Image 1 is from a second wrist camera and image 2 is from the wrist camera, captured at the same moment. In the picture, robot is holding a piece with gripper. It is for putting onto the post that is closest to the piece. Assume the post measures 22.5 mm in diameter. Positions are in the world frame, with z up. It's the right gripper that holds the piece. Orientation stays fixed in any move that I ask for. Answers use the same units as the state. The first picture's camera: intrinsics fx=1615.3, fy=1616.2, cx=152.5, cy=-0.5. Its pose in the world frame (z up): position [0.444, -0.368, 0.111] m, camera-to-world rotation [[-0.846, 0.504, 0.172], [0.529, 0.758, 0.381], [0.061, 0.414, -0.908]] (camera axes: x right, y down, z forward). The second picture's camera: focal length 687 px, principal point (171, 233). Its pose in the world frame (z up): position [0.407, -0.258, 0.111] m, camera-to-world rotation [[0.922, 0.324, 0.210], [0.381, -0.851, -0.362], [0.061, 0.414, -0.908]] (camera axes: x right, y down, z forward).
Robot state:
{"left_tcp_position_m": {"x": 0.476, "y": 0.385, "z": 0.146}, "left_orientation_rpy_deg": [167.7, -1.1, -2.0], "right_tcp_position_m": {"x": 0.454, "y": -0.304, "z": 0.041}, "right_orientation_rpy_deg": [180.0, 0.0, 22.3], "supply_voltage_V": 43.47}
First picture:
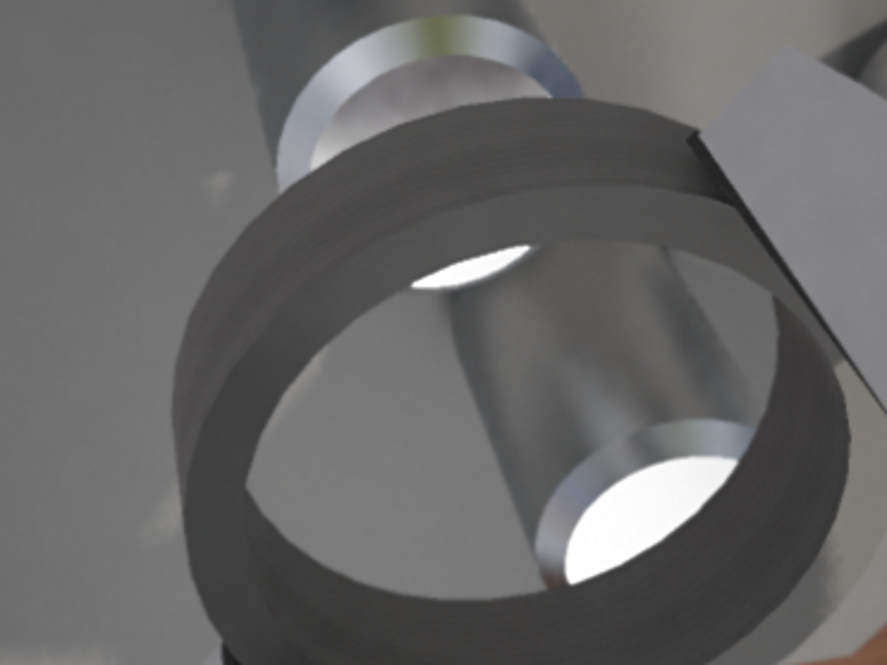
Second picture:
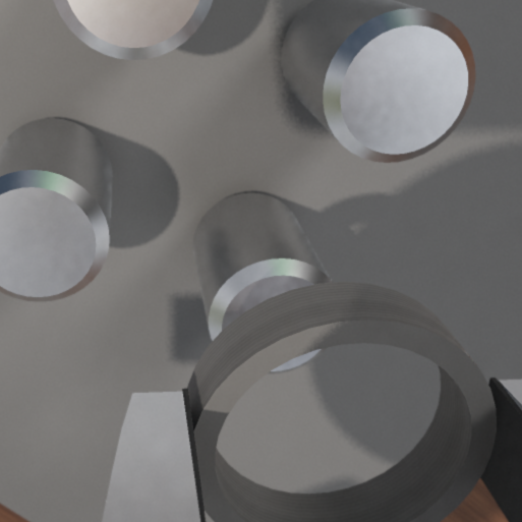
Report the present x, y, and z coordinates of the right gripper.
{"x": 0.454, "y": -0.304, "z": 0.041}

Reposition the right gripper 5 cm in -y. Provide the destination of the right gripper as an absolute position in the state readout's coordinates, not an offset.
{"x": 0.454, "y": -0.354, "z": 0.041}

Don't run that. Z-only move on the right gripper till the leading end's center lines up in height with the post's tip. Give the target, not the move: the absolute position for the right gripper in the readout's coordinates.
{"x": 0.454, "y": -0.304, "z": 0.020}
